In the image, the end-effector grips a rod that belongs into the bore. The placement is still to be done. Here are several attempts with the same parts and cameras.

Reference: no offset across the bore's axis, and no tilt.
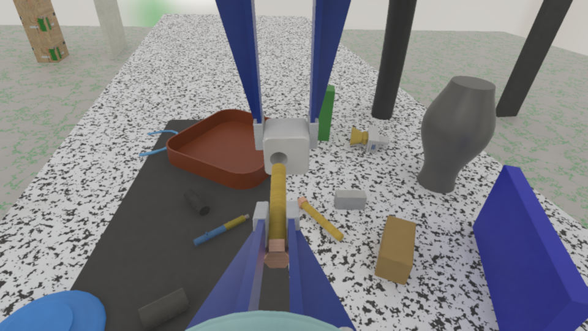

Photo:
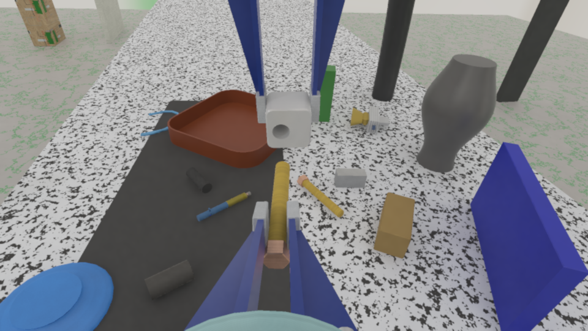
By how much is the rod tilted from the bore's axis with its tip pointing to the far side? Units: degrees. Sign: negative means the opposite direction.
0.4

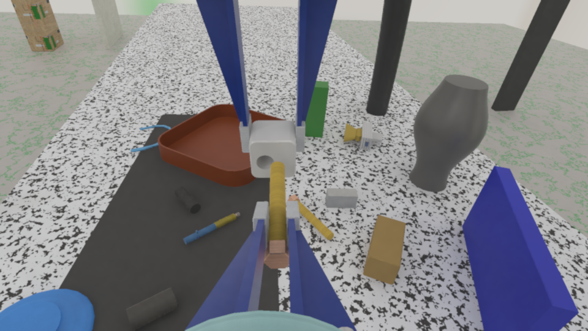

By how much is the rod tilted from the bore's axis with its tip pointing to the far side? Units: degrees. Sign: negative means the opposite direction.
-0.3

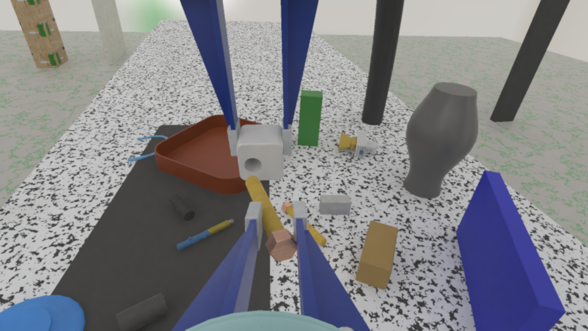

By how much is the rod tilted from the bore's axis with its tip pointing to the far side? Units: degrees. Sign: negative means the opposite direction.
13.8

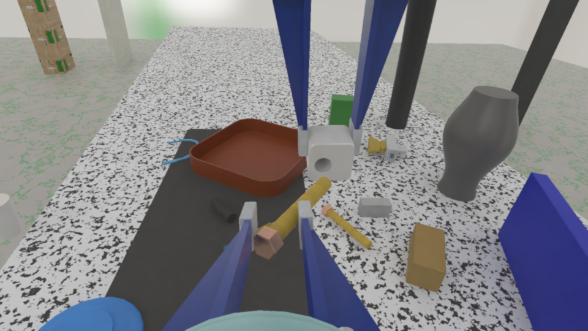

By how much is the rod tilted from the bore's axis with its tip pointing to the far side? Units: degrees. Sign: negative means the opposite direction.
15.4

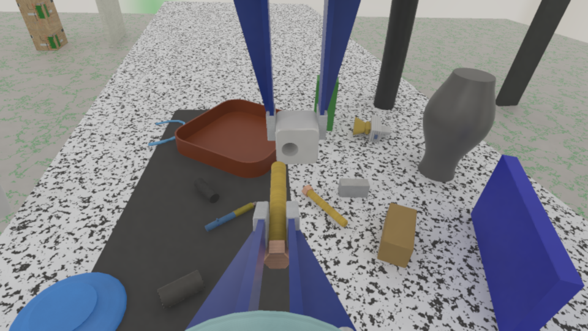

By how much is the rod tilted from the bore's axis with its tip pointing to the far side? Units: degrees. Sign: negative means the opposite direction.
0.0

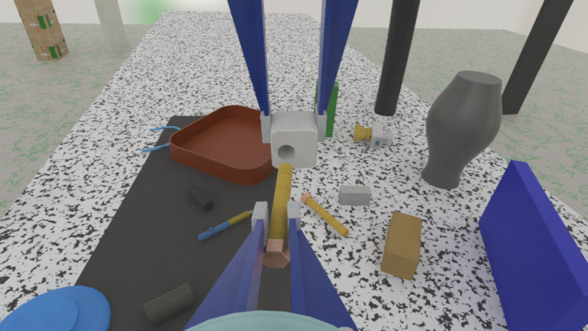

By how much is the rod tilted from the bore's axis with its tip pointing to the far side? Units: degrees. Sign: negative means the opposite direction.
0.1
